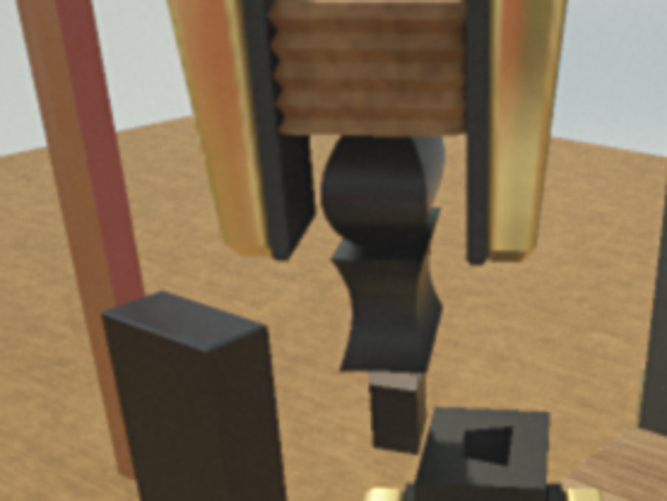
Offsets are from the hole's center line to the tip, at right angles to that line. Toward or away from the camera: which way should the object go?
Toward the camera

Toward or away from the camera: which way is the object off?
Away from the camera

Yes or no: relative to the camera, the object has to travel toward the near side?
Yes

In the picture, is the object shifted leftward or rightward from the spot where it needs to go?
It's shifted leftward.

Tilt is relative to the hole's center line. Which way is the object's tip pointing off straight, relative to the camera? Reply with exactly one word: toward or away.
toward

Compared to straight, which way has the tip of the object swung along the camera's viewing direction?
Toward the camera
